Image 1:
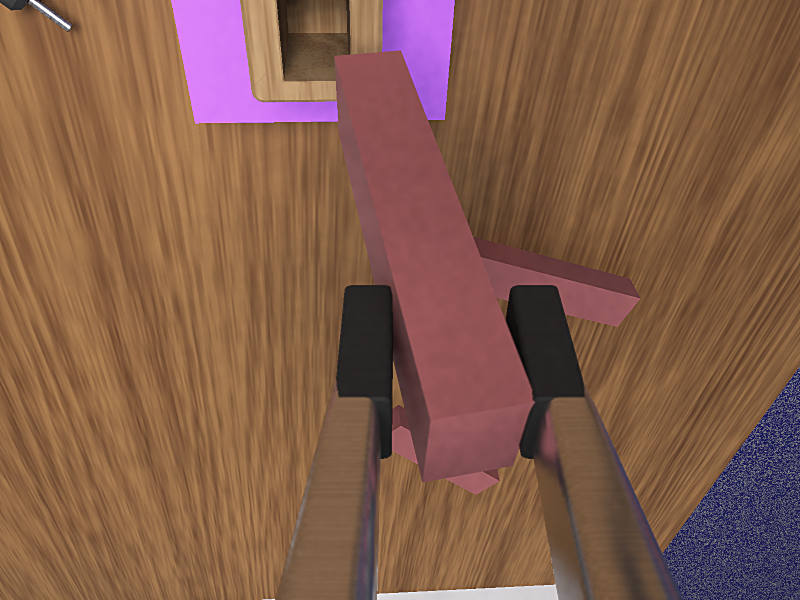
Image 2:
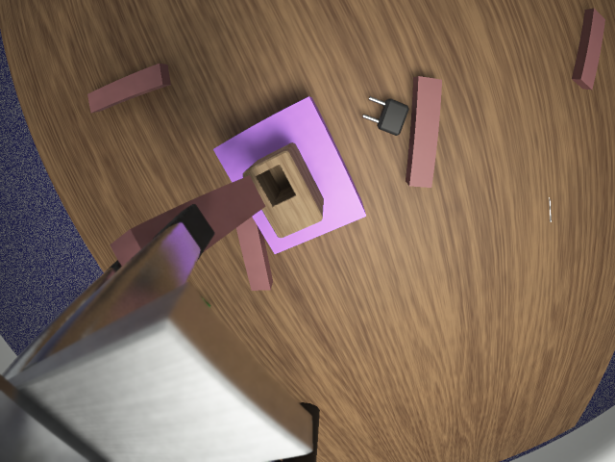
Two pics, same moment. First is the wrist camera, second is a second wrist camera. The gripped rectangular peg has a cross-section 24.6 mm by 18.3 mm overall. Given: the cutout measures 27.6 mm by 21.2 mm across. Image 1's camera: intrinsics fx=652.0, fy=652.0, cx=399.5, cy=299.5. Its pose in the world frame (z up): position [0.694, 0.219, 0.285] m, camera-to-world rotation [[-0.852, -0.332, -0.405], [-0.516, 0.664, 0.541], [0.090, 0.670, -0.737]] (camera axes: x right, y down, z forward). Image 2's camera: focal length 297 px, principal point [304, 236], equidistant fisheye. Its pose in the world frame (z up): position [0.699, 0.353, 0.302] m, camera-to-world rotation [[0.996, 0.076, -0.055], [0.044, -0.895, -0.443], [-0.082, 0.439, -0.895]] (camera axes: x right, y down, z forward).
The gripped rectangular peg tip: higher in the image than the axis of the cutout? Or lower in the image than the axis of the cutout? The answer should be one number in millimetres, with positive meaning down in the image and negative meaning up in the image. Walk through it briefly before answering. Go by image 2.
Tip at [247, 196], cutout at [275, 185]
Gap along the axis ≈ 23.8 mm
Pushed straight in, it lands at [255, 186]
Its miss has a component of 0.8 px down in the image
Scale that way ≈ 1.24 px/mm
Offset = 0.8 / 1.24 = 0.6 mm
=> 0.6

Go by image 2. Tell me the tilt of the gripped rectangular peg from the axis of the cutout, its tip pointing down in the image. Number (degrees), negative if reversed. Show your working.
Tip at [247, 196]
50 mm back along its center line: [210, 217]
If it were straight, that would be at [224, 224]
The difference has a component of 6.5 px up in the image
At about 1.66 px/mm, that's 6.5 / 1.66 = 3.9 mm
Its tail end leans asin(3.9 / 50) = 4° that way, so its tip points down in the image
=> 4

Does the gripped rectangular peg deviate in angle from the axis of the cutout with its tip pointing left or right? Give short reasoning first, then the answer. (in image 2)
Tip at [247, 196]
50 mm back along its center line: [210, 217]
If it were straight, that would be at [224, 224]
The difference has a component of 14.3 px left
At about 1.65 px/mm, that's 14.3 / 1.65 = 8.7 mm
Its tail end leans asin(8.7 / 50) = 10° that way, so its tip points right
=> right
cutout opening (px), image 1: [315, 37]
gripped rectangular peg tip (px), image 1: [368, 93]
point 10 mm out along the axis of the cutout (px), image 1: [315, 50]
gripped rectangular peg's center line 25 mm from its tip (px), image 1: [384, 147]
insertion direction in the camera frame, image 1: [-0.09, -0.67, 0.74]
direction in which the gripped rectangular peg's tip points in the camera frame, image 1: [-0.20, -0.76, 0.61]
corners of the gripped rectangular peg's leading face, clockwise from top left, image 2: [229, 186], [249, 175], [265, 206], [245, 216]
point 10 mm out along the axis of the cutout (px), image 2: [273, 189]
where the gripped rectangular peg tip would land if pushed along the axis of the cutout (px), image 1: [364, 59]

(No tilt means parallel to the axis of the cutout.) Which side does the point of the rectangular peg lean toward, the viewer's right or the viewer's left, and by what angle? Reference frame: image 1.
The viewer's left, 7°

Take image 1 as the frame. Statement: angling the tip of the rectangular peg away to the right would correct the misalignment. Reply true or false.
true
